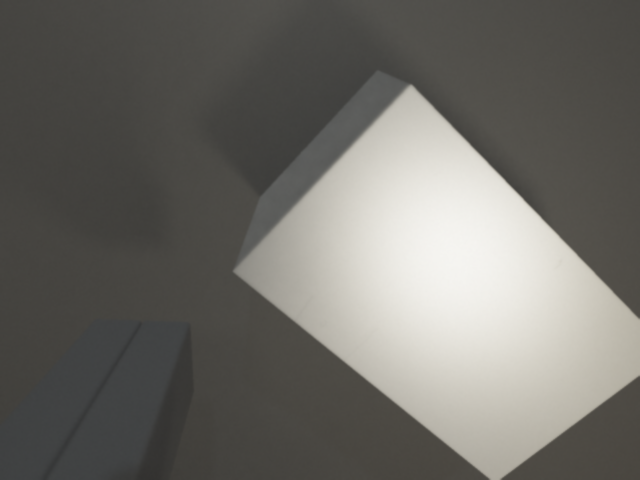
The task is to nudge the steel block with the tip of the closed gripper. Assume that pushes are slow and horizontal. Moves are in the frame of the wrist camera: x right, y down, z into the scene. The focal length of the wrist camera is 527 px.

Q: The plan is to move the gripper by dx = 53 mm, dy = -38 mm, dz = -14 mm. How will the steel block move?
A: It slides, and turns clockwise by about 50° (seen from above).
